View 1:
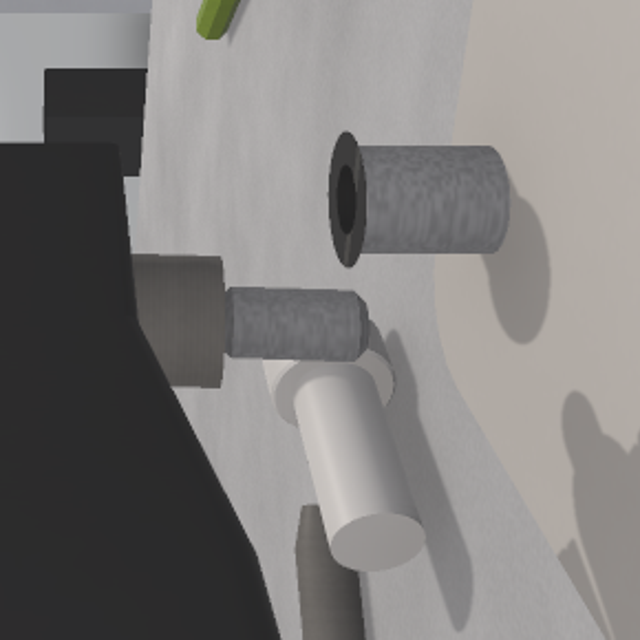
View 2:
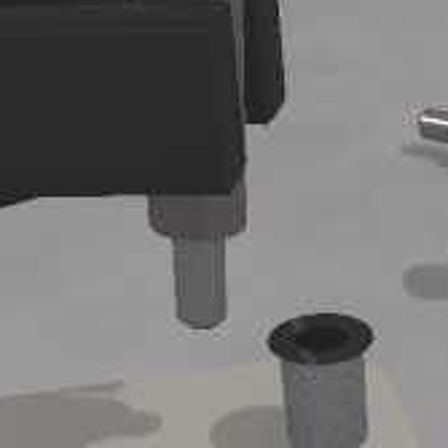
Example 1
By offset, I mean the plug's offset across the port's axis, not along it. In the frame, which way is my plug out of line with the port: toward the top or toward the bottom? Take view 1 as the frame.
bottom

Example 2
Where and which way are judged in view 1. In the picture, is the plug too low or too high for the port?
It's too low in the picture.

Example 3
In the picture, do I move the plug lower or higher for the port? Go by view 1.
Move it higher in the picture.

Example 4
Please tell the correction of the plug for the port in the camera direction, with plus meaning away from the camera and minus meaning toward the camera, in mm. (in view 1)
+8 mm

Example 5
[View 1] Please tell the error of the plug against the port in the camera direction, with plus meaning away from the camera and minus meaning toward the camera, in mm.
-8 mm

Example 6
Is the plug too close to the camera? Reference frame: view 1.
Yes.

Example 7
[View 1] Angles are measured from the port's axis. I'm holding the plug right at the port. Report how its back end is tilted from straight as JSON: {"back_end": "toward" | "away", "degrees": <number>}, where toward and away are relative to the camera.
{"back_end": "away", "degrees": 5.0}

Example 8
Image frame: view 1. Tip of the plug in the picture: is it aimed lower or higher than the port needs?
lower

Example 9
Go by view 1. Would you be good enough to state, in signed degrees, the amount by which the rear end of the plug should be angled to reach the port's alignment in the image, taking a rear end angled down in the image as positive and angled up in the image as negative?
+1.6°

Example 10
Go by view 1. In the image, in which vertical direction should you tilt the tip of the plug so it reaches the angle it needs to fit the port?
Up
